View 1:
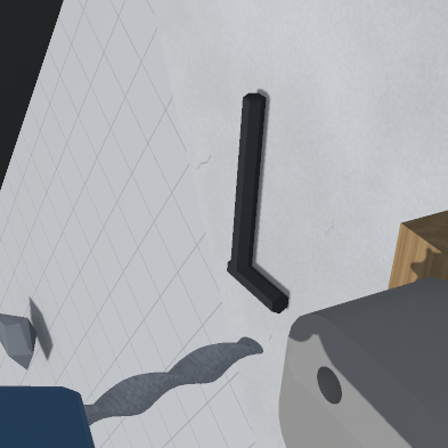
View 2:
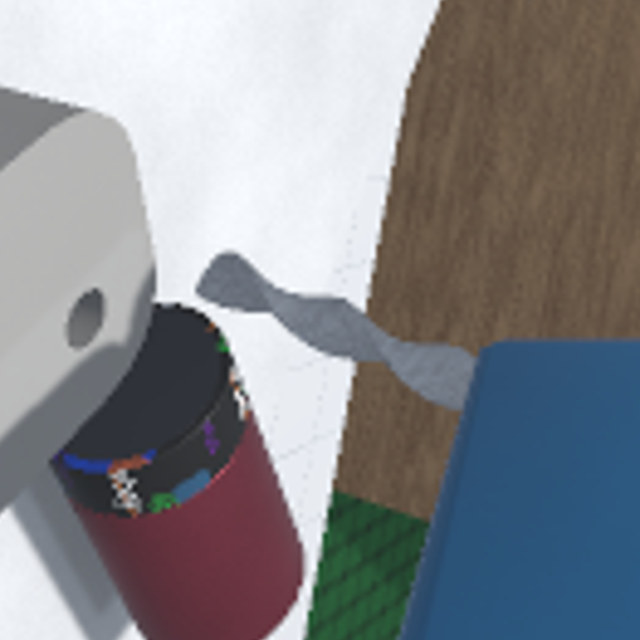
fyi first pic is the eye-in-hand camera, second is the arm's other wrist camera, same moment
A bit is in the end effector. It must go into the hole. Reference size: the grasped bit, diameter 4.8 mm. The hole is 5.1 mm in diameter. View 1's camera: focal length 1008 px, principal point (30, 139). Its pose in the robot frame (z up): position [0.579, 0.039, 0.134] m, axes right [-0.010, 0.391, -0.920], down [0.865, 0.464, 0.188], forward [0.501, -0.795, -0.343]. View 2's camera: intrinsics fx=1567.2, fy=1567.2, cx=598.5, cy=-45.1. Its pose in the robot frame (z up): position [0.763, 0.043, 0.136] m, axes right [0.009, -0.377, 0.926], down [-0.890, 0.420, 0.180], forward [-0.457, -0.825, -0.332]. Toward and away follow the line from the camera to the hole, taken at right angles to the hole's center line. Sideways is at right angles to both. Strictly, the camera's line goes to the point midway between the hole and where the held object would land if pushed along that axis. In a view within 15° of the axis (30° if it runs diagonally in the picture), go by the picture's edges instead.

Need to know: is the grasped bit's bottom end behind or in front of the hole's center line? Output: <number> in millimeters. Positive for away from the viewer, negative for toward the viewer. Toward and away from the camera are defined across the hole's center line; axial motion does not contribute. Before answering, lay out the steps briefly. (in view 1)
View 1: leading end at (251, 345), hole at (329, 385)
View 2: leading end at (212, 272), hole at (86, 319)
Let g be the gap along the axis, d the offset away from view 1's camera, and s the offset downward in view 1
s ≈ -8.0 mm
In view 1 it looks 7.8 mm out along the axis: 0.85 g + 0.53 d + 0.02 s = 7.8
In view 2 it looks -7.0 mm across the axis (down is positive): -0.99 d + 0.13 s = -7.0
Solving: g = 5.6 mm, d = 6.0 mm
Final answer: 6.0
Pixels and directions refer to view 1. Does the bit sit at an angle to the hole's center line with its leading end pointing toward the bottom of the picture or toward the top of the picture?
up
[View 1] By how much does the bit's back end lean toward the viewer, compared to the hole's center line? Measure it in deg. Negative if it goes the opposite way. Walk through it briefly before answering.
If it were straight, the bit would be seen about 61° from end-on
It's seen about 55° from end-on
Its back end leans 61 - 55 = 6° toward the viewer, so its leading end points away from the viewer
Final answer: 6
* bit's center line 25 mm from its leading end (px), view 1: (102, 409)
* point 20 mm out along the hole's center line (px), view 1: (200, 428)
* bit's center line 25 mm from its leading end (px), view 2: (444, 373)
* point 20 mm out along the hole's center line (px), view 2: (289, 383)
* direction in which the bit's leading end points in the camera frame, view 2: [-0.87, -0.25, 0.43]
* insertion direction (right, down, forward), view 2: [-0.93, -0.18, 0.33]
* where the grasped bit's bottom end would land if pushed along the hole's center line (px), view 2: (159, 257)
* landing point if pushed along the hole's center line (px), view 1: (285, 335)
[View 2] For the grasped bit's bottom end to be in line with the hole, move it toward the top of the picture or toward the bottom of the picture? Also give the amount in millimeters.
down, 6.7 mm
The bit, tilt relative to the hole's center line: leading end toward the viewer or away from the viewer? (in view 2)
away
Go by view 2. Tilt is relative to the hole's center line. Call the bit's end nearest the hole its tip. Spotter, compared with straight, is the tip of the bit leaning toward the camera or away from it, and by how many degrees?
Away from the camera, 5°
